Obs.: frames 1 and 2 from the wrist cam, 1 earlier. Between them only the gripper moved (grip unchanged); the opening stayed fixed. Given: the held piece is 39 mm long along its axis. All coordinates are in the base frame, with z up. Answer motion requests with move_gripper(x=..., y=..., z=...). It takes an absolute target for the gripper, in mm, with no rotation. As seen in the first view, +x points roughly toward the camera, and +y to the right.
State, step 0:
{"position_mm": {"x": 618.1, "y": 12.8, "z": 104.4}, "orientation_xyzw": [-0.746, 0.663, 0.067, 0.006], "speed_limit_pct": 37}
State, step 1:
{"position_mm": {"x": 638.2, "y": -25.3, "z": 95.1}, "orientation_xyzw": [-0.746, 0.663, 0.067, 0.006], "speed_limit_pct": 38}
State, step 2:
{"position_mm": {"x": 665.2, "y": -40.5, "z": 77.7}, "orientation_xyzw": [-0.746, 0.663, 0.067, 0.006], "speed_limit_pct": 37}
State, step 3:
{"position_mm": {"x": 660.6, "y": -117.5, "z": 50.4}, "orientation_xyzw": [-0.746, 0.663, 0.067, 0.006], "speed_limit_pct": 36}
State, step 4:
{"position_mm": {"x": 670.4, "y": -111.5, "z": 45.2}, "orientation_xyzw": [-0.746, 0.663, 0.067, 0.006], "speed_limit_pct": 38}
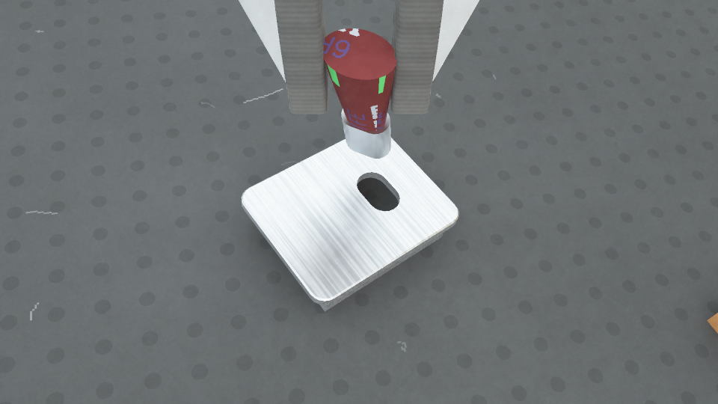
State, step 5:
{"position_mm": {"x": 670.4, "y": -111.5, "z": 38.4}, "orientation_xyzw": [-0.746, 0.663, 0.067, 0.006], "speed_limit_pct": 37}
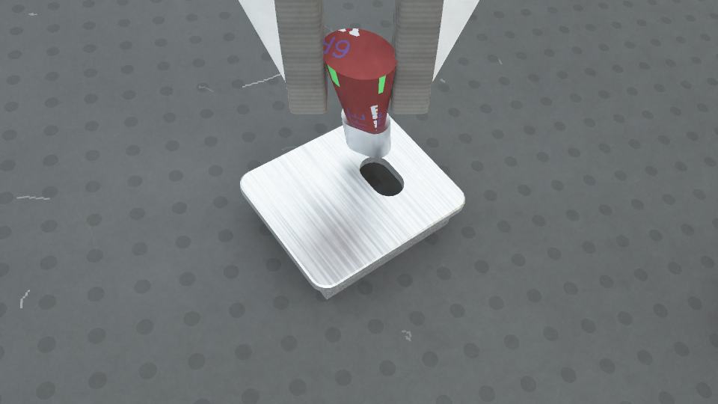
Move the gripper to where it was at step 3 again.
move_gripper(x=660.6, y=-117.5, z=50.4)

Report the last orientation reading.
[-0.746, 0.663, 0.067, 0.006]

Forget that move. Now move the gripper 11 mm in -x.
move_gripper(x=659.4, y=-111.5, z=38.4)
